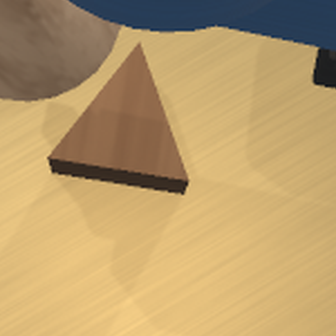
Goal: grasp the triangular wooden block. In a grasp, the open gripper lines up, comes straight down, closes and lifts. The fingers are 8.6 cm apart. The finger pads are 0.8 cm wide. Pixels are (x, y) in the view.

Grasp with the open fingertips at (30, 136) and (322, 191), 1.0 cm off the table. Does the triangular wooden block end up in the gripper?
Yes.
